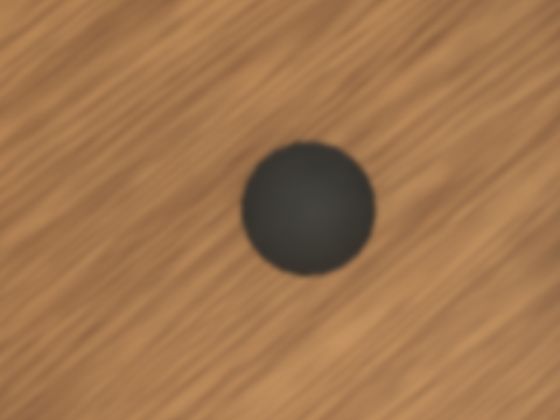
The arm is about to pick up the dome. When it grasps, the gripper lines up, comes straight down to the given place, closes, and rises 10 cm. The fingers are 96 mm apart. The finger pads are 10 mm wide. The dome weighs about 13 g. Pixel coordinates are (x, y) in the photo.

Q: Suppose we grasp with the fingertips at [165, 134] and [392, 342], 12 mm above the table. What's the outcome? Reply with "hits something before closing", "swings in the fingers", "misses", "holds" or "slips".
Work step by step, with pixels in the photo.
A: Way in: clear.
The fingers overlap it by 7 mm from their tips.
They meet a corner or a slope.
That's too steep for friction to hold.
Answer: slips
